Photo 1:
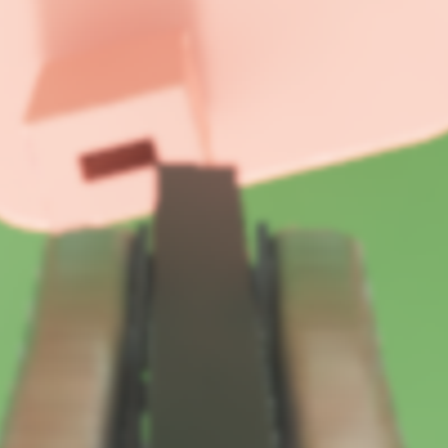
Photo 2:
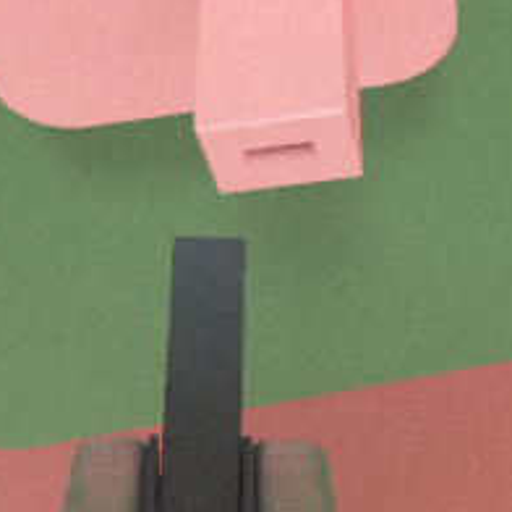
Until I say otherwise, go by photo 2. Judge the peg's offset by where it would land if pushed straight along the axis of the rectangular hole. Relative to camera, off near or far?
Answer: Far

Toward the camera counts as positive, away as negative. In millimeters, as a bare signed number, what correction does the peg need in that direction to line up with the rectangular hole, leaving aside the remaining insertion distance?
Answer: 1.4

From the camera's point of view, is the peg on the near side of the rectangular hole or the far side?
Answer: The far side.

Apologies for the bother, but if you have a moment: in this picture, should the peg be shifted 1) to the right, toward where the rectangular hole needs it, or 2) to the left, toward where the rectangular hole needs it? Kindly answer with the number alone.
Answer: 1

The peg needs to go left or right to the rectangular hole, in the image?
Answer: Right

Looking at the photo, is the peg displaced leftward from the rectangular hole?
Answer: Yes

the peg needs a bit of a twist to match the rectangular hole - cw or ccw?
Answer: ccw

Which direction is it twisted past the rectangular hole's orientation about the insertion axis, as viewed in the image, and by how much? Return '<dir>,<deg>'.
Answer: clockwise,15

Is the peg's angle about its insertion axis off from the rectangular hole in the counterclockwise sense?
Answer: No.
